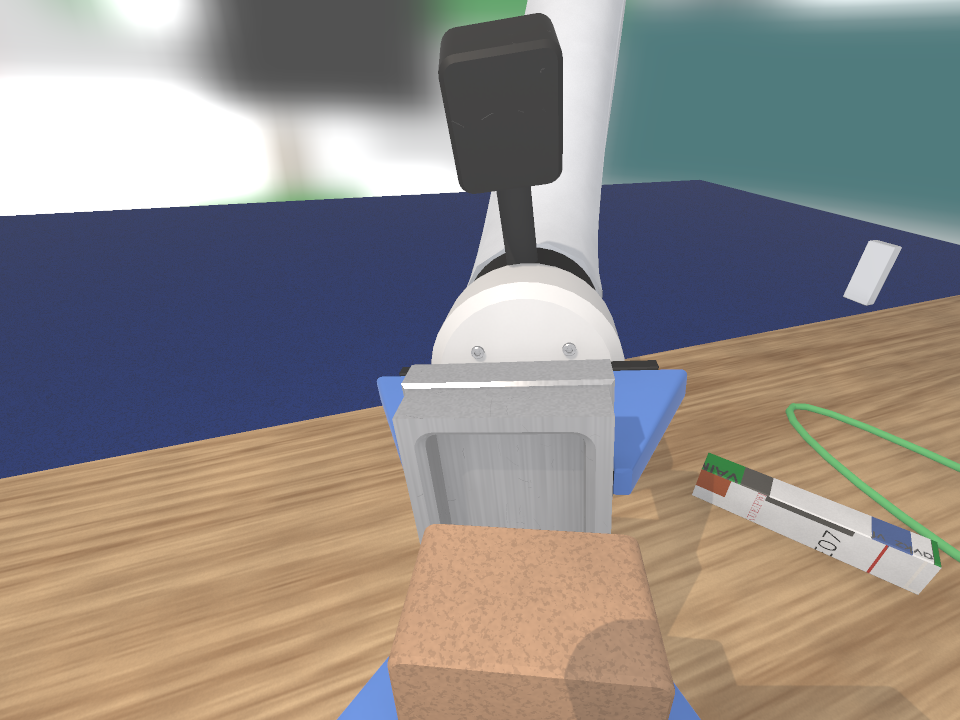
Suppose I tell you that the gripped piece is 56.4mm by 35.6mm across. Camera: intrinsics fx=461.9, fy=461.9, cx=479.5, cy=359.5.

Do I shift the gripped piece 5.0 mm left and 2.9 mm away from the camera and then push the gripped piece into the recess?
No. Turn the gripped piece 4° counterclockwise, as seen from its back end. Then make that move, and guide it straight in.
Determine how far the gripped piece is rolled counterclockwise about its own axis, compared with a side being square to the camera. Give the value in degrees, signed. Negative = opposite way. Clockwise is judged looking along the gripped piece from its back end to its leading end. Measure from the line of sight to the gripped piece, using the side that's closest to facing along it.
0
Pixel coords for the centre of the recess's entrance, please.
(510, 534)
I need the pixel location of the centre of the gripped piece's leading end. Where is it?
(527, 634)
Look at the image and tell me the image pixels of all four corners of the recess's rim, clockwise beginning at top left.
(421, 439), (586, 439), (586, 613), (453, 605)
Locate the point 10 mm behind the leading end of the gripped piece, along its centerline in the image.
(526, 691)
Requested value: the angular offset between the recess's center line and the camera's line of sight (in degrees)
48°
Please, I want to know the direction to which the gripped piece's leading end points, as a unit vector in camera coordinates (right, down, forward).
[0.11, -0.44, 0.89]
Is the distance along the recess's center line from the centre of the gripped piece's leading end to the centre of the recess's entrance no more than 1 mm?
No
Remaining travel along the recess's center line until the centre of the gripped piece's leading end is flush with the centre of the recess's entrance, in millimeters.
26.4 mm
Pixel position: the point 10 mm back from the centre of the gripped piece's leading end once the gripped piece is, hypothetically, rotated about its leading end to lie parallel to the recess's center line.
(524, 691)
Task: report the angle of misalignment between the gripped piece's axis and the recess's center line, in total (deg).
2°
